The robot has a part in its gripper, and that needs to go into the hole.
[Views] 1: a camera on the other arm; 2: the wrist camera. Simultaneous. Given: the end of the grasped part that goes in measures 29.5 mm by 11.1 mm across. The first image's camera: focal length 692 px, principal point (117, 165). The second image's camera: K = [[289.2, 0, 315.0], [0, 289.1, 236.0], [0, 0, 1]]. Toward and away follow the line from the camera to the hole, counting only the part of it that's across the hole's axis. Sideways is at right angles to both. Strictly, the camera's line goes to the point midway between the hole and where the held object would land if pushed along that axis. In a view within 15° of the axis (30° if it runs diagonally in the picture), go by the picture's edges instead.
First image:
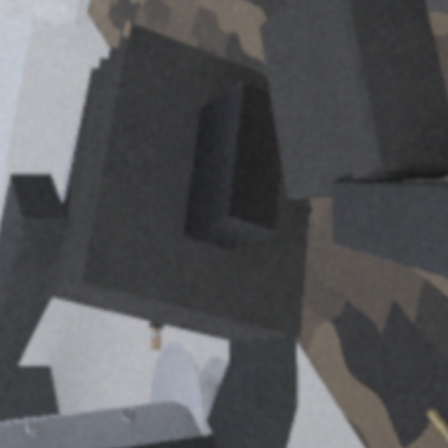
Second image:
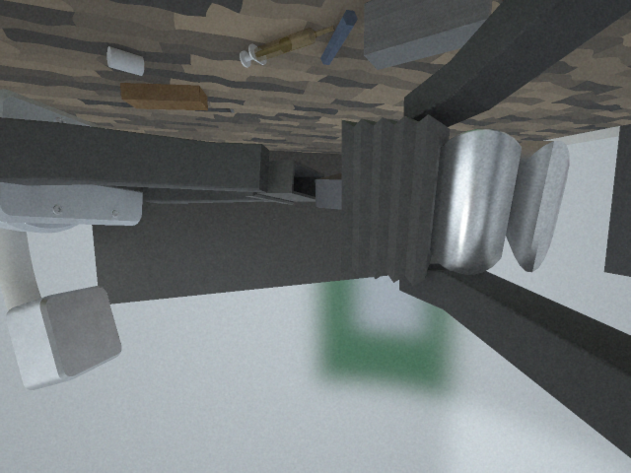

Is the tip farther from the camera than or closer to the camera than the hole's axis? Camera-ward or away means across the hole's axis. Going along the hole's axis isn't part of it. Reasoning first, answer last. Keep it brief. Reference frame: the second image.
The second image: tip at (329, 188), hole at (310, 183)
The first image: tip at (259, 154), hole at (305, 110)
Let g be the gap along the axis, d the offset away from the second image's camera, and s the offset downward in the second image
s ≈ 2.3 mm
In the second image it looks 8.5 mm out along the axis: 0.89 g + 0.45 d = 8.5
In the first image it looks 2.7 mm across the axis (down is positive): -0.81 d - 0.59 s = 2.7
Solving: g = 12.1 mm, d = -5.0 mm
So: Closer
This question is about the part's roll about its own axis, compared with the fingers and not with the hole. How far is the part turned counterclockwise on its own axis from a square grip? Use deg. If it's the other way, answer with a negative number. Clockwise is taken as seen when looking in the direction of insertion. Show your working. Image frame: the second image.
Across its tip, its midline runs from (329, 175) to (329, 200)
Square in the fingers, that would run from (331, 175) to (328, 200)
So it's rolled about 17° counterclockwise
So: 17
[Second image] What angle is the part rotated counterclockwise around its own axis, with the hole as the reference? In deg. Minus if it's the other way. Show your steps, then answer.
Across its tip, its midline runs from (329, 175) to (329, 200)
Matched to the hole, that would run from (331, 175) to (328, 200)
So it's rolled about 17° counterclockwise
So: 17
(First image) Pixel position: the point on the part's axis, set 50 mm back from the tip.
(147, 210)
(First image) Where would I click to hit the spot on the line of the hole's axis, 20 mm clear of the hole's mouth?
(248, 144)
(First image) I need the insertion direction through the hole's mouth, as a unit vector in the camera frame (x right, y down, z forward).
[0.35, -0.28, -0.90]
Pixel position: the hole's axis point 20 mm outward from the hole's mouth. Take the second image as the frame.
(350, 182)
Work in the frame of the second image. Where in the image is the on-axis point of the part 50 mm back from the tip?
(457, 194)
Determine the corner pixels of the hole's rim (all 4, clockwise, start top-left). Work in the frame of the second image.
(294, 163), (323, 176), (322, 199), (293, 190)
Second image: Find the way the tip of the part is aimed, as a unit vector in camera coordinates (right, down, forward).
[-0.90, -0.11, 0.43]
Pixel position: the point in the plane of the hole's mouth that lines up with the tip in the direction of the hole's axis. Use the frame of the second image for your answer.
(305, 188)
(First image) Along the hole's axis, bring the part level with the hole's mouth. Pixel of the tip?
(295, 134)
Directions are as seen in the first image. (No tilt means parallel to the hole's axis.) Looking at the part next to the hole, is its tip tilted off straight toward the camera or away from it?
Its tip is tilted off away from the camera.
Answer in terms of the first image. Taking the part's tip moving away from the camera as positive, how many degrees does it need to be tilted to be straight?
-2°
